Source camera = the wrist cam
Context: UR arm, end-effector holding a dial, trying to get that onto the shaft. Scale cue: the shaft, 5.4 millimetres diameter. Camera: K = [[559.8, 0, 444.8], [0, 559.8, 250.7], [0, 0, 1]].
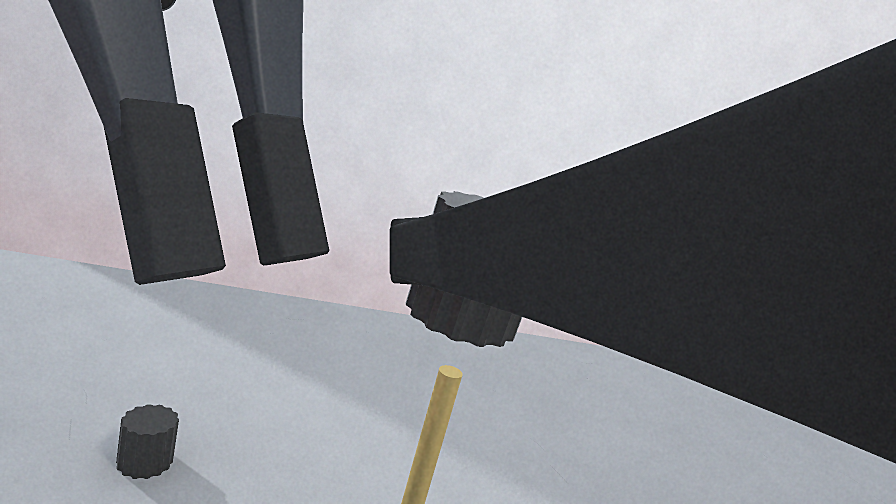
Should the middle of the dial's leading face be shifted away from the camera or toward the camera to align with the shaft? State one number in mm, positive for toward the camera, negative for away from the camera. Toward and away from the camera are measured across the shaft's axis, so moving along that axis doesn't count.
-1.4

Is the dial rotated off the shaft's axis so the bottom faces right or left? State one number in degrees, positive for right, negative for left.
-3

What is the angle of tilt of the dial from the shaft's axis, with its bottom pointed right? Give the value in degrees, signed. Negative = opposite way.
-3

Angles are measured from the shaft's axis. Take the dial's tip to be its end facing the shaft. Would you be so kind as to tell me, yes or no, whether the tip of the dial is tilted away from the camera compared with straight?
Yes

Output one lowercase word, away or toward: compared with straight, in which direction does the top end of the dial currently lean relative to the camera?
toward

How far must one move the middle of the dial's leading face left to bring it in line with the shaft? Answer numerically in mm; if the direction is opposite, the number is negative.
-1.2

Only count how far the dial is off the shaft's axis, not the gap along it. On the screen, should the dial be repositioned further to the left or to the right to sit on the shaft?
It should be repositioned further to the right.
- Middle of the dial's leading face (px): [460, 317]
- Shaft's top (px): [450, 371]
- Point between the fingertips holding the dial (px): [460, 251]
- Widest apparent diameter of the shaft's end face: 24 px
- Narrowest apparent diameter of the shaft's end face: 11 px
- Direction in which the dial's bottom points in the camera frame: [-0.29, 0.91, 0.29]
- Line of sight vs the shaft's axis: 63 deg
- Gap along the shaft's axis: 13.5 mm
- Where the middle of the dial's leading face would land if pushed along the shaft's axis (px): [444, 372]
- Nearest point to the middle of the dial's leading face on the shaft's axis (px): [466, 316]
